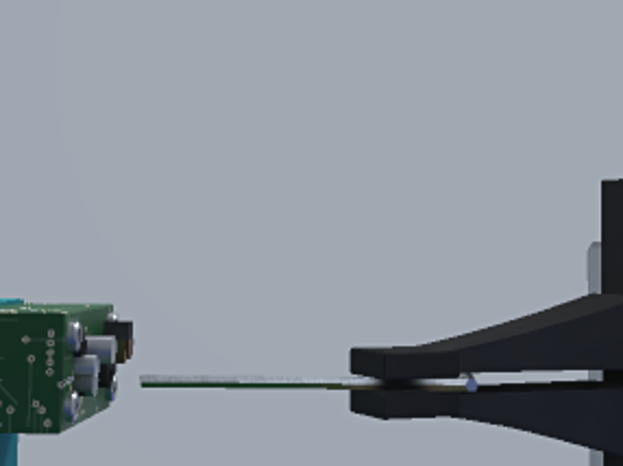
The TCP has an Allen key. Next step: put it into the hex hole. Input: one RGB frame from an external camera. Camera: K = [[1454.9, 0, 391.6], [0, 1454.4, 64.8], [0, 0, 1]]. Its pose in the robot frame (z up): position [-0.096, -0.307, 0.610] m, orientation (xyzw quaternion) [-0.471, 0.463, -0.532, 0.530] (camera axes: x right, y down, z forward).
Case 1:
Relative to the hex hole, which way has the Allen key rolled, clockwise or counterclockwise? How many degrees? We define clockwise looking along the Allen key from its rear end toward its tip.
Can't tell exactly from this view: somewhere between 25° clockwise and 49° counterclockwise. I'd look again from closer, or from another side.
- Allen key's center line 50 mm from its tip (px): [343, 383]
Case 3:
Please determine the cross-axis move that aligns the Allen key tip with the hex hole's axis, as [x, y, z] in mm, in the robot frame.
[-2.4, 0.0, 1.8]
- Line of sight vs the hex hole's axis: 79°
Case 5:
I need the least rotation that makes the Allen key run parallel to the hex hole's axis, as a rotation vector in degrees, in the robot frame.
[0, 0, 0]
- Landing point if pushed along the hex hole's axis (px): [112, 380]
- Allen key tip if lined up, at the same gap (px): [139, 374]
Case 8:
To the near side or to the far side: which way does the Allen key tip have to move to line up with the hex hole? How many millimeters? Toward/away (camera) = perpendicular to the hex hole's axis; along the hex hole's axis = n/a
Hard to tell from this view: somewhere between 11.0 mm to the near side and 1.0 mm to the far side. A closer look or another angle would help.
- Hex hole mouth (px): [111, 374]
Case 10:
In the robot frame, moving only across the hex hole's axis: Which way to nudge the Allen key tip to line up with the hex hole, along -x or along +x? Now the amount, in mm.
Can't tell exactly from this view: probably between 7.0 mm -x and 4.0 mm +x. I'd look again from closer, or from another side.
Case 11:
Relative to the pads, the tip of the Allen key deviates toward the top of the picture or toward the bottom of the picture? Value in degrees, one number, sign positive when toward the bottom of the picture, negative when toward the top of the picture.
0
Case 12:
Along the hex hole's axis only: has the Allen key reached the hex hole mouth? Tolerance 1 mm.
No
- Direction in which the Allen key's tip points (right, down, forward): [-1.00, -0.01, 0.01]
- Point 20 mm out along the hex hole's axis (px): [192, 375]
